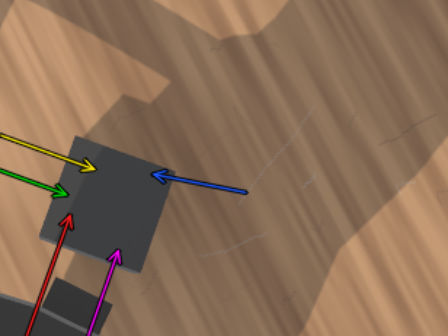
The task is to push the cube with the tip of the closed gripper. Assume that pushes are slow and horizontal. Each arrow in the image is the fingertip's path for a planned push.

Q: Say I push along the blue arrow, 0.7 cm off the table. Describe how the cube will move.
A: It slides, and turns counterclockwise by about 20° (seen from above).
